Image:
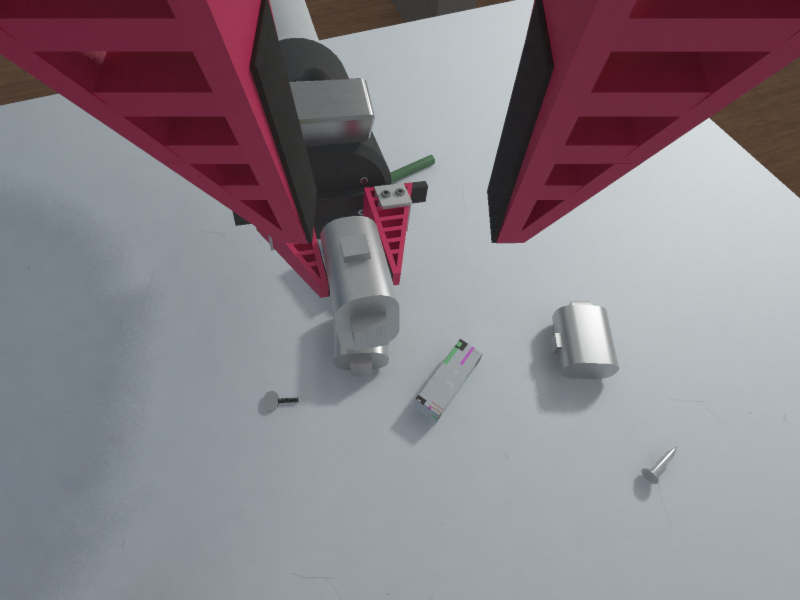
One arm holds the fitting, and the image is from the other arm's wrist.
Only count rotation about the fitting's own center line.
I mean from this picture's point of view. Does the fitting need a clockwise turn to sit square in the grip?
Yes
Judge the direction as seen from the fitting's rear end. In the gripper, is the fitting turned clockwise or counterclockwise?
Clockwise
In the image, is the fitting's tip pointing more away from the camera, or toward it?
Toward
